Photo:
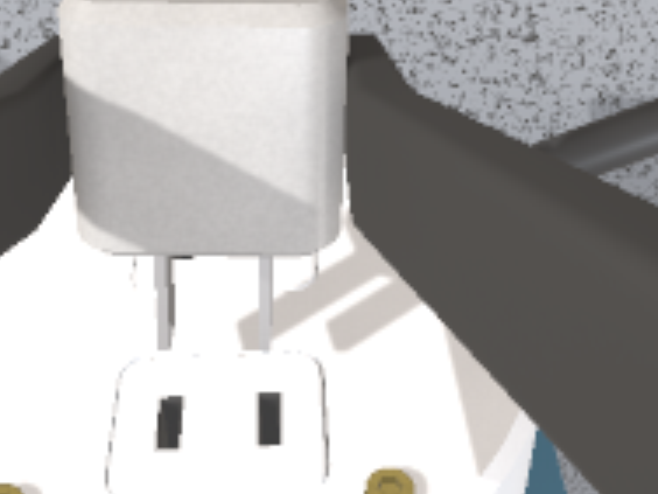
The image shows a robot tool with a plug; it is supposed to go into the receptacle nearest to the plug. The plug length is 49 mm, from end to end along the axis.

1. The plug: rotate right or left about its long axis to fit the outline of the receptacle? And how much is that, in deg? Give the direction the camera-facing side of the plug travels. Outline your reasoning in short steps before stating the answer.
Across its tip, its midline runs from (161, 336) to (271, 336)
Matched to the receptacle, that would run from (161, 337) to (271, 335)
So it's rolled about 2° left
Answer: 2 degrees right
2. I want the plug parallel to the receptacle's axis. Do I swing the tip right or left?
right
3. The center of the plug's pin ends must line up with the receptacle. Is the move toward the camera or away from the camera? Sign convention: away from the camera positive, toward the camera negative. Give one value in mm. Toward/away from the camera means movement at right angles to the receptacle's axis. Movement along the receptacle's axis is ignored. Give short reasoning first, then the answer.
Tip at (216, 336), receptacle at (219, 420)
Gap along the axis ≈ 7.2 mm
Pushed straight in, it lands at (219, 373)
Its miss has a component of 47.2 px away from the camera
Scale that way ≈ 6.38 px/mm
Offset = 47.2 / 6.38 = 7.4 mm
Answer: -7.4
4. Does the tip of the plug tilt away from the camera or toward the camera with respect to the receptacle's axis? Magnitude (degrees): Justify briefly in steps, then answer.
If it were straight, the plug would be seen about 41° from end-on
It's seen about 50° from end-on
Its tail end leans 50 - 41 = 9° away from the camera, so its tip points toward the camera
Answer: 9 degrees toward
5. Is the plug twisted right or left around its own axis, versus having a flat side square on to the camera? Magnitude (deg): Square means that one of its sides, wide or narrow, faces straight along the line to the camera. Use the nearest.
5 degrees left
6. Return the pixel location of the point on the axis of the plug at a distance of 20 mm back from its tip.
(213, 204)
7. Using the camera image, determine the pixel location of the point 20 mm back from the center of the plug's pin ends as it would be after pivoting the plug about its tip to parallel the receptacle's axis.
(206, 222)
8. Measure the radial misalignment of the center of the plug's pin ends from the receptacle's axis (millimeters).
7.4
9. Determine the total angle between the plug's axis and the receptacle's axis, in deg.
10
